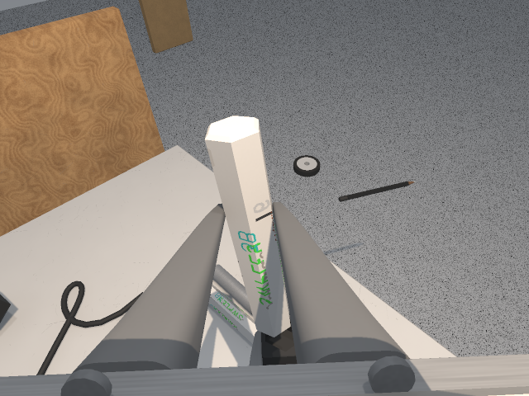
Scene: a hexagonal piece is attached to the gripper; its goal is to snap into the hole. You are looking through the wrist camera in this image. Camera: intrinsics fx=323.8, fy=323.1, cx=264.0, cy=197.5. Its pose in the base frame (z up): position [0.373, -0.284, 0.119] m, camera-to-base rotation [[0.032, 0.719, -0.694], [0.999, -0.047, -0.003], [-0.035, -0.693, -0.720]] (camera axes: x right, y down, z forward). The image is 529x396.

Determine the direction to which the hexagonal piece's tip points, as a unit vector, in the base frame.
[0.18, 0.10, -0.98]
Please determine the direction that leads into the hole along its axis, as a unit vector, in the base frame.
[0.02, 0.00, -1.00]
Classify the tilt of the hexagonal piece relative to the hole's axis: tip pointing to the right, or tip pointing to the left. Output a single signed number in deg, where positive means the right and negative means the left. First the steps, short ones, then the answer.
Tip at [273, 320]
50 mm back along its center line: [257, 247]
If it were straight, that would be at [271, 263]
The difference has a component of 13.9 px to the left
At about 2.57 px/mm, that's 13.9 / 2.57 = 5.4 mm
Its rear end leans asin(5.4 / 50) = 6° that way, so its tip points to the right
Answer: 6
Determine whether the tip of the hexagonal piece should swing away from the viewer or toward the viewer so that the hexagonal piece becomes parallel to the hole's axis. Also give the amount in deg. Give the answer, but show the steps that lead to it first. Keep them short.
Tip at [273, 320]
50 mm back along its center line: [257, 247]
If it were straight, that would be at [271, 263]
The difference has a component of 16.4 px away from the viewer
At about 2.14 px/mm, that's 16.4 / 2.14 = 7.7 mm
Its rear end leans asin(7.7 / 50) = 9° that way, so its tip points toward the viewer
Answer: away, 9°
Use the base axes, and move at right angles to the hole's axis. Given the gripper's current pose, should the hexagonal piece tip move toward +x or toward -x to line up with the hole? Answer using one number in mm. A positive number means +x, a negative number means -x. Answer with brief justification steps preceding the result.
Move to the right ≈ 5.0 mm, along [0.05, 1.00, 0.00]
Move away from the viewer ≈ 0.2 mm, along [-1.00, 0.05, -0.02]
x: 5.0 × 0.05 + 0.2 × -1.0 = 0.0 mm
Answer: 0.0
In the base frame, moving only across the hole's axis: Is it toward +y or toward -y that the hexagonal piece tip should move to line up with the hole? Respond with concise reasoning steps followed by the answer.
Move to the right ≈ 5.0 mm, along [0.05, 1.00, 0.00]
Move away from the viewer ≈ 0.2 mm, along [-1.00, 0.05, -0.02]
y: 5.0 × 1.0 + 0.2 × 0.05 = 5.0 mm
Answer: +y
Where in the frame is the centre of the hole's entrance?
[283, 329]
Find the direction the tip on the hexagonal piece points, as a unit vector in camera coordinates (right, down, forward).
[0.14, 0.80, 0.58]
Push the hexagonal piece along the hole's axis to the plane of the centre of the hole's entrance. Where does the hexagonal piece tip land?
[273, 329]
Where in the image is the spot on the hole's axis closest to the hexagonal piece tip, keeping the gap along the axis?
[283, 320]
